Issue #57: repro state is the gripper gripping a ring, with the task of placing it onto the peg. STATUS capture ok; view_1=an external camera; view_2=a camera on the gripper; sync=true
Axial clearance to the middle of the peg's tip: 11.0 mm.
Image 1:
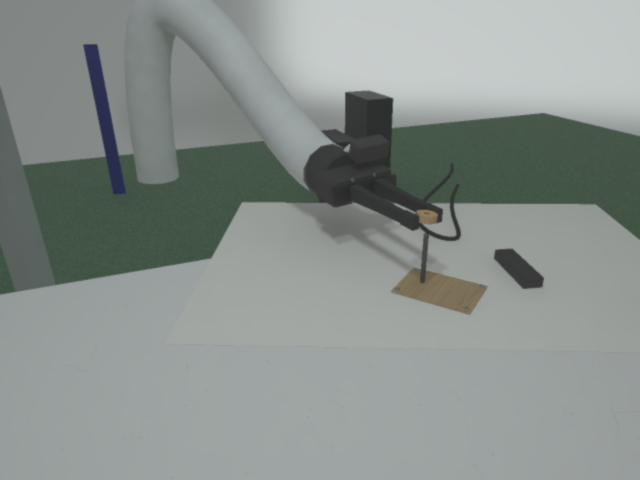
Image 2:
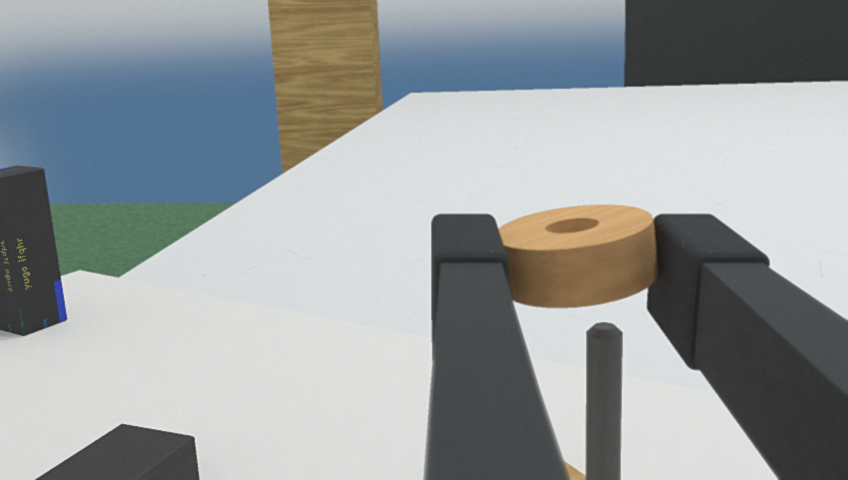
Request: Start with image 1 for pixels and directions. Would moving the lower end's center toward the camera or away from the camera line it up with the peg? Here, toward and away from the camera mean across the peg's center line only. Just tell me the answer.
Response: Toward

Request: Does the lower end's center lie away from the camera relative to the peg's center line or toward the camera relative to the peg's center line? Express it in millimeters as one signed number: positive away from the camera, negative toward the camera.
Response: +10.8
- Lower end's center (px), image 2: x=578, y=281
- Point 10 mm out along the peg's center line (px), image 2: x=605, y=268
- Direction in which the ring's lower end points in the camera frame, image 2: [0.16, 0.95, 0.26]
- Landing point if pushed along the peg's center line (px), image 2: x=578, y=348
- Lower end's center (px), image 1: x=425, y=220
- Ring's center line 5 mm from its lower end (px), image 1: x=426, y=216
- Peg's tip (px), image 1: x=426, y=233
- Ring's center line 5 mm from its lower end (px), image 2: x=574, y=249

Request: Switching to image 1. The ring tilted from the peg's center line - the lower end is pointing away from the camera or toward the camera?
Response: Toward

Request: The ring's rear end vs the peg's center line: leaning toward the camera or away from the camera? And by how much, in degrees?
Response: Away, 4°
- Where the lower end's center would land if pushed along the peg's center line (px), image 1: x=425, y=229
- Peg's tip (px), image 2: x=604, y=325
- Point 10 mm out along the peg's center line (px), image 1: x=427, y=225

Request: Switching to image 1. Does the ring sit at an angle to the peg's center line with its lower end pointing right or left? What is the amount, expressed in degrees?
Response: Left, 5°

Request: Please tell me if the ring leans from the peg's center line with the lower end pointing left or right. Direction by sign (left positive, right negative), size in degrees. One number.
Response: +5
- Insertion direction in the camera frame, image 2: [0.04, 0.96, 0.26]
